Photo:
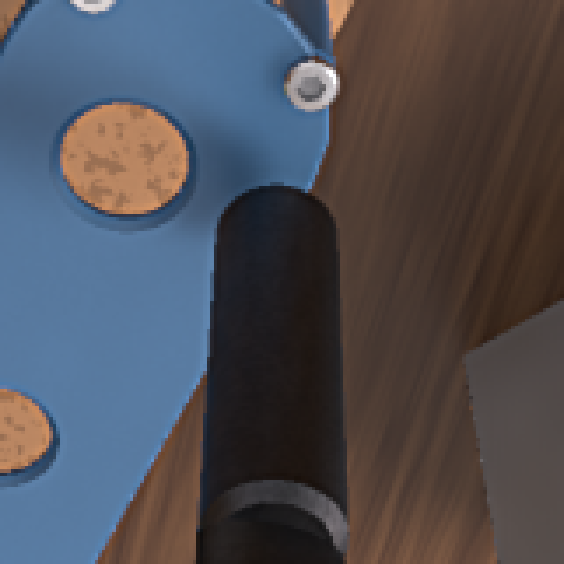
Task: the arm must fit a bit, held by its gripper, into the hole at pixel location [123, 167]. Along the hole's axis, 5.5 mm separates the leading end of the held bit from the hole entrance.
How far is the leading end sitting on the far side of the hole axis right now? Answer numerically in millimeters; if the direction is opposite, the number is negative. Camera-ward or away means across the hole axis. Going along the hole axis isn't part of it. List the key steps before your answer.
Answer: Leading end at (276, 233), hole at (123, 167)
Gap along the axis ≈ 5.5 mm
Pushed straight in, it lands at (275, 204)
Its miss has a component of 33.2 px farther from the camera
Scale that way ≈ 8.65 px/mm
Offset = 33.2 / 8.65 = 3.8 mm
Answer: 3.8
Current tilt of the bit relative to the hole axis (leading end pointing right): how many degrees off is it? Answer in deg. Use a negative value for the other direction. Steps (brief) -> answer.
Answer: Leading end at (276, 233)
30 mm back along its center line: (274, 411)
If it were straight, that would be at (284, 415)
The difference has a component of 10.1 px left
At about 11.21 px/mm, that's 10.1 / 11.21 = 0.9 mm
Its tail end leans asin(0.9 / 30) = 2° that way, so its leading end points right
Answer: 2
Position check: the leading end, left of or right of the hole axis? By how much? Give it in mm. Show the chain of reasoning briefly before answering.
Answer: Leading end at (276, 233), hole at (123, 167)
Gap along the axis ≈ 5.5 mm
Pushed straight in, it lands at (275, 204)
Its miss has a component of 152.3 px right
Scale that way ≈ 9.73 px/mm
Offset = 152.3 / 9.73 = 15.7 mm
Answer: Right, 15.7 mm
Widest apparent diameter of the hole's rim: 129 px
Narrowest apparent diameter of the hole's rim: 114 px
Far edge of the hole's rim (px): (124, 223)
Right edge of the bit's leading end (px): (325, 235)
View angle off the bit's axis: 31°
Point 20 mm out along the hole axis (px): (115, 277)
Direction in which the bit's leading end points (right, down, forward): [0.01, -0.69, 0.72]
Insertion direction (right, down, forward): [-0.02, -0.71, 0.71]
